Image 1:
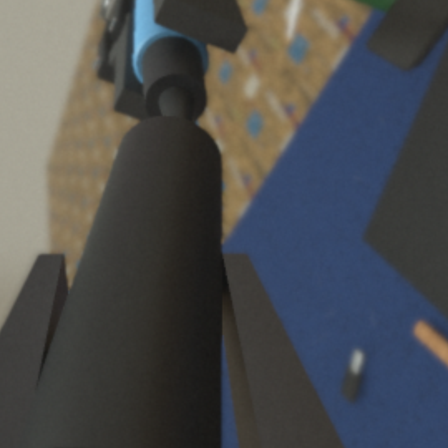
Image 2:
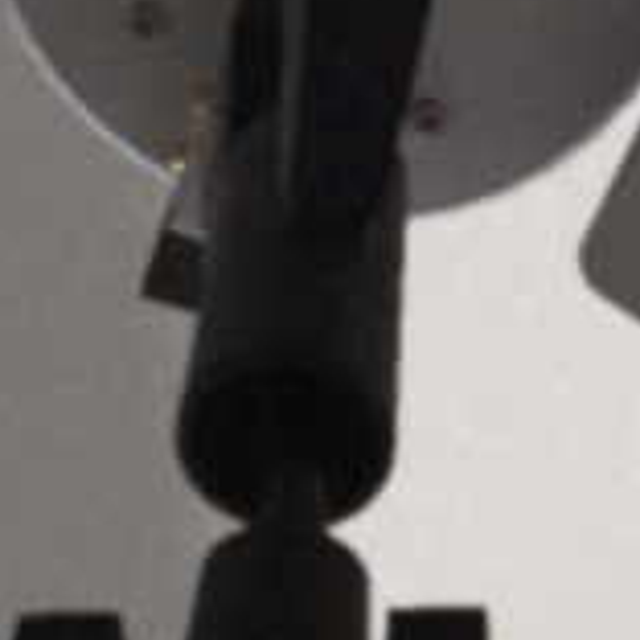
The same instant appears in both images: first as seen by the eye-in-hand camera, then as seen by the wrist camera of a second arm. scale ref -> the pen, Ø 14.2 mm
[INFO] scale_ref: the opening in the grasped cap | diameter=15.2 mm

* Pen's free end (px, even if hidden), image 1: (180, 134)
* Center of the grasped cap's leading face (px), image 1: (169, 160)
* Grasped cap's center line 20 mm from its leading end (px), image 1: (154, 251)
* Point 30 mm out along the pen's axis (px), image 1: (196, 275)
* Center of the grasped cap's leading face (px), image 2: (285, 445)
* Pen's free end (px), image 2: (296, 483)
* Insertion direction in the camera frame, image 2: [0.02, 0.69, -0.72]
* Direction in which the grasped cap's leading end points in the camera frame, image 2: [0.04, 0.57, -0.82]
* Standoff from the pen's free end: 0.65 cm
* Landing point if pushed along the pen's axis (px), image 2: (279, 500)
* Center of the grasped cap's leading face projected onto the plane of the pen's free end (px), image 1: (167, 137)
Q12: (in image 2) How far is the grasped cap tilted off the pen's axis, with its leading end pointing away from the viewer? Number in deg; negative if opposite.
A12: -9
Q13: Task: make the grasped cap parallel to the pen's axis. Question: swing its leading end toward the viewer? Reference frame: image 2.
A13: No
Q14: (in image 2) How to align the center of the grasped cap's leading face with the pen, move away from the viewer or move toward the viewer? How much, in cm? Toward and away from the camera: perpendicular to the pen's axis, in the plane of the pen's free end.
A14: Toward, 0.20 cm
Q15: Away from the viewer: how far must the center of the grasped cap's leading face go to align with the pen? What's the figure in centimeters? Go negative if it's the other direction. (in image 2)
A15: -0.20
